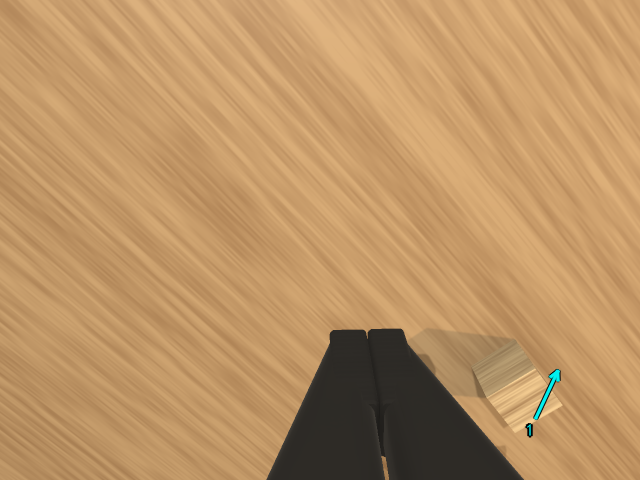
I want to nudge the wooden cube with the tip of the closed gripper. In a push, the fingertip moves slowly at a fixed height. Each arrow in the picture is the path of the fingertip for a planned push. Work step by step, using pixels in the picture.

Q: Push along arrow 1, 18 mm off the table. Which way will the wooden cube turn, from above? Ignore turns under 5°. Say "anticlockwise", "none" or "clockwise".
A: Center of mass: (514, 384)
Path: (535, 418) to (557, 371)
Looking along the push, its line passes 25 mm right of the center of mass.
Pushing on the right turns it counterclockwise.
Answer: anticlockwise
